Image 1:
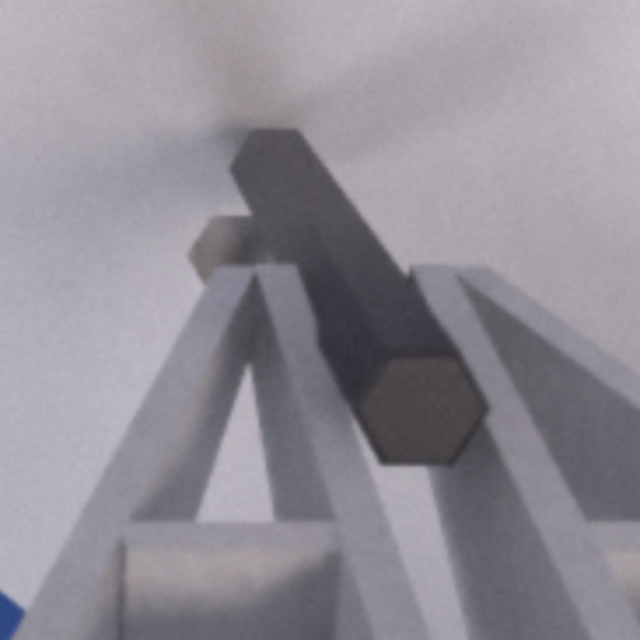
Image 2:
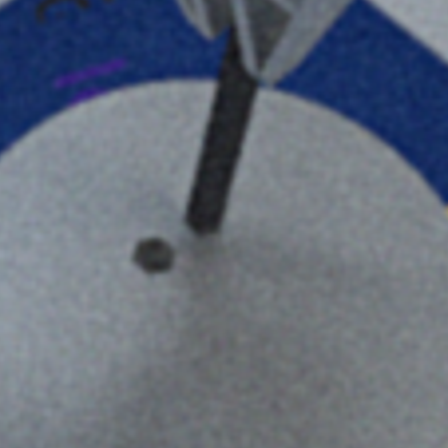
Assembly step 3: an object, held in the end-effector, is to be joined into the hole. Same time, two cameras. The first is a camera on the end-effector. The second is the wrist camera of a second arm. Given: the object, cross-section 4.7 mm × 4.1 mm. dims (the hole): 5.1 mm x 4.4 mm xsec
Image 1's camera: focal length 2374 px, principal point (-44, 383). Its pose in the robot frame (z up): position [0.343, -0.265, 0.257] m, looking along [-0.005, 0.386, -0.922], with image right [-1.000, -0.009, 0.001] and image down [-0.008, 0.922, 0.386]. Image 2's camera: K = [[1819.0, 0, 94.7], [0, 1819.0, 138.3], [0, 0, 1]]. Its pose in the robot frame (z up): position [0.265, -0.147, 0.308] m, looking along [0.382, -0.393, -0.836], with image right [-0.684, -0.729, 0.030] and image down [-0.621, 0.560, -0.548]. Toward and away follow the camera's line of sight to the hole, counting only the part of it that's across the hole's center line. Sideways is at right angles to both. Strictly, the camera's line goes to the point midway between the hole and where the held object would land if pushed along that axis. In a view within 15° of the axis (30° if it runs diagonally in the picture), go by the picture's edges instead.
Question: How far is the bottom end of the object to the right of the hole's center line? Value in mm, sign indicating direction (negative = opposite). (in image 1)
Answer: 3.5
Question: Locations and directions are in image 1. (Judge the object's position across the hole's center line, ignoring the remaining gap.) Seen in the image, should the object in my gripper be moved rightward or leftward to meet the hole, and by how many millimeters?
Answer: Leftward, 3.5 mm
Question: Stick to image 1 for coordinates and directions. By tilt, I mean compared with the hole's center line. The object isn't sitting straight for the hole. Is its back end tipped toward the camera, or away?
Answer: Toward
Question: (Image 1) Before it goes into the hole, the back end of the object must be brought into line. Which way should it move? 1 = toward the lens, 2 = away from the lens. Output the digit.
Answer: 2
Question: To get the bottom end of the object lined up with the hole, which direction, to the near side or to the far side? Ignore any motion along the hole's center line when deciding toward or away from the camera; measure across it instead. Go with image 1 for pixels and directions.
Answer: Far side
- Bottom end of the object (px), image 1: (273, 167)
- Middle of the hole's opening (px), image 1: (234, 255)
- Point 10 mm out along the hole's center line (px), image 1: (256, 322)
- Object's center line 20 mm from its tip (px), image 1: (321, 245)
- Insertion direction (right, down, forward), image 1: [0.00, -0.39, 0.92]
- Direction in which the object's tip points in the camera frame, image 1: [0.02, -0.26, 0.97]
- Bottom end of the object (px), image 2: (203, 220)
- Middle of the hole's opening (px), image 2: (154, 255)
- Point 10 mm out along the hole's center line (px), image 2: (159, 208)
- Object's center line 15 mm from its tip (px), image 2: (225, 132)
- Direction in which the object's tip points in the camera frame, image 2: [-0.11, 0.63, 0.77]
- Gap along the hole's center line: 2.6 mm
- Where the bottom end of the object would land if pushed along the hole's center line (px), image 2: (201, 233)
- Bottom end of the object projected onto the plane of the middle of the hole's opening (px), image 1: (267, 152)
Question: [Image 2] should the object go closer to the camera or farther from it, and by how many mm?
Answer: closer to the camera, 3.6 mm
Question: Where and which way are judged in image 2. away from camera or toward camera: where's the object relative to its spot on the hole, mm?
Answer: away from camera, 3.6 mm
